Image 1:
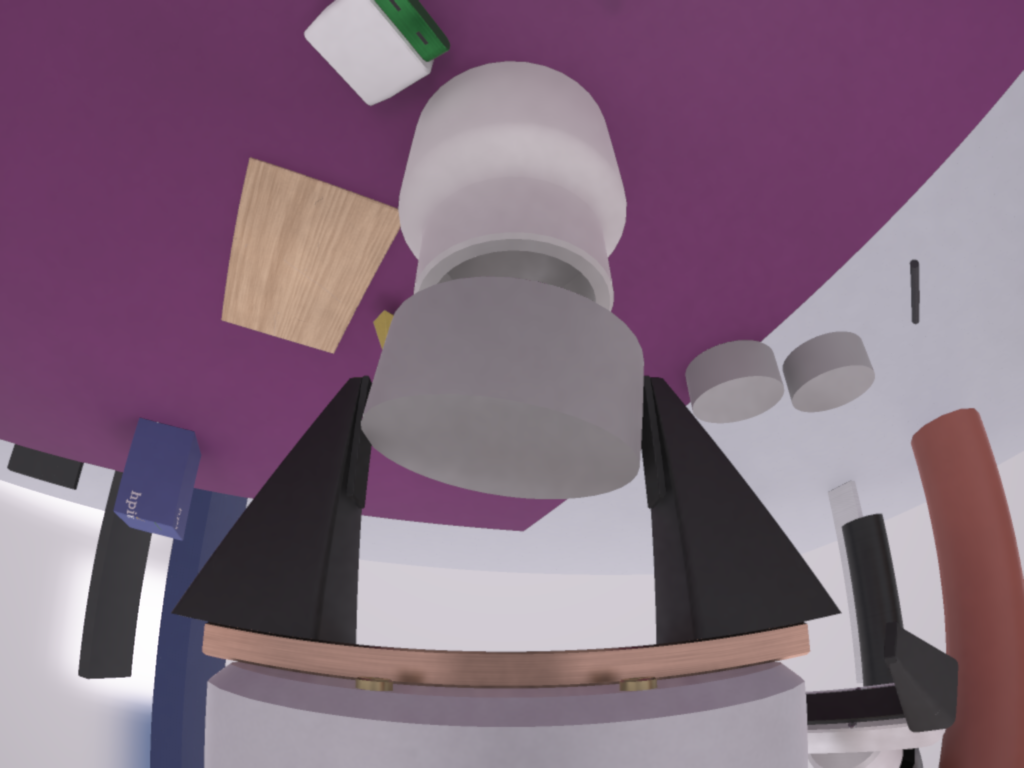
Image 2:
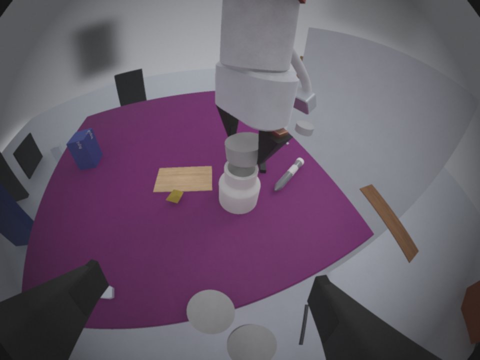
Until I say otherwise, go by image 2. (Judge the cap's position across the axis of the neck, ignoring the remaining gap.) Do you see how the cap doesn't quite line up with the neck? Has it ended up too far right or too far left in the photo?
It's ended up too far right.
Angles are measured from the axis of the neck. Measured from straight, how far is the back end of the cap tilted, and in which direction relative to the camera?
4°, away from the camera
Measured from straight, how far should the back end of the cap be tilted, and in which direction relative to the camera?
4°, toward the camera
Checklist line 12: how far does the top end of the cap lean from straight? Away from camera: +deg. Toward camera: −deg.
4°
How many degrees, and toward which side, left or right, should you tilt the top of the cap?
8 degrees, right
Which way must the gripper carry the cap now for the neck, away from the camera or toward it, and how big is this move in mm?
Toward the camera, 4 mm.
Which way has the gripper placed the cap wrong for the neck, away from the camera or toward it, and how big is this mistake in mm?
Away from the camera, 4 mm.
